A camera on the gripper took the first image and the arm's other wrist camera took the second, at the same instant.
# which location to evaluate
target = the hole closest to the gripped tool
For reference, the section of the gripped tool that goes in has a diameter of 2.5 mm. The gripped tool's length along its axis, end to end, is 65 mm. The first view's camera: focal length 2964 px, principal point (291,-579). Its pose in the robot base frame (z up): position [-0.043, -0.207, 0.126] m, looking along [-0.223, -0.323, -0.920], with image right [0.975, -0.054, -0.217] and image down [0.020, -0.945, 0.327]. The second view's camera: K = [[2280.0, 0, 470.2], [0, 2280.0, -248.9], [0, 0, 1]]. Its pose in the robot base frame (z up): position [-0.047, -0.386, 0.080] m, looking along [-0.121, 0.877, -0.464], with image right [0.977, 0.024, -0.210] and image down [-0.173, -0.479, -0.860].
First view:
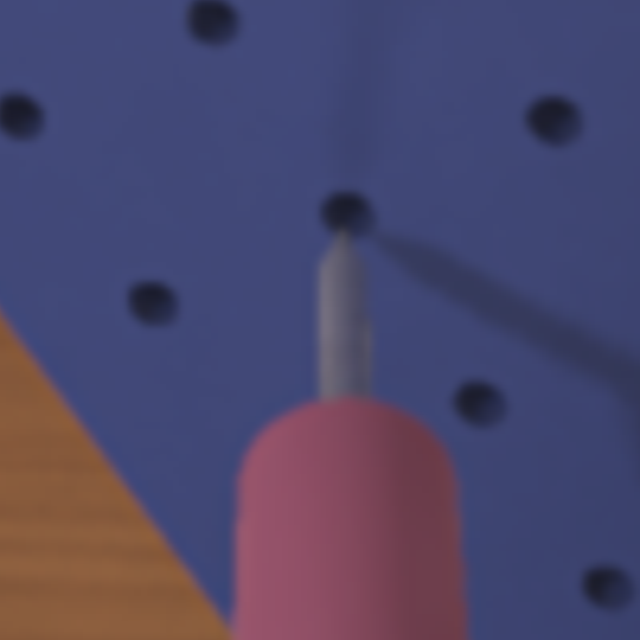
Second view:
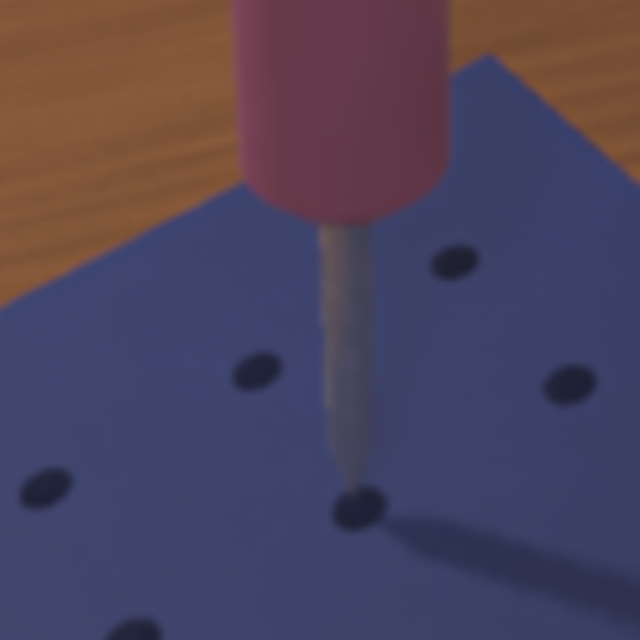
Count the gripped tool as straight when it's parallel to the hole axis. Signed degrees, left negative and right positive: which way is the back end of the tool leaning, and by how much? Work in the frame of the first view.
+11°
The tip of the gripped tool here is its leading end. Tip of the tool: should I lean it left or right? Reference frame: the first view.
Right.
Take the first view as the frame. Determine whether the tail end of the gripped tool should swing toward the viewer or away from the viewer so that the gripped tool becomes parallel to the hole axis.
Away
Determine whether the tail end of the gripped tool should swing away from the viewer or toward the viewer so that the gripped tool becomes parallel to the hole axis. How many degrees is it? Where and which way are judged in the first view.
6° away
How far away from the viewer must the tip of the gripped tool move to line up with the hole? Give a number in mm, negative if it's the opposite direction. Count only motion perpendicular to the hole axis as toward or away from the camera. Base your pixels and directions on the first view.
-0.2
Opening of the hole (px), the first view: (348,215)
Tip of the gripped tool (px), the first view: (343,233)
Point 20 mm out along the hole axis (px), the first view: (265,453)
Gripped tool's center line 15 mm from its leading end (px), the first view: (346,403)
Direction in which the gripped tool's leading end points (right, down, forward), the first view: [0.01, -0.29, 0.96]
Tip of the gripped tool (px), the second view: (352,491)
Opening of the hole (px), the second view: (359,508)
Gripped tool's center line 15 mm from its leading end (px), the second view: (347,265)
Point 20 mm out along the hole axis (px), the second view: (264,219)
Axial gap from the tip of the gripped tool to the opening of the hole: 1.5 mm
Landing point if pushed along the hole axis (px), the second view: (359,511)
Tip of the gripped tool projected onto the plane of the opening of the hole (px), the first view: (348,218)
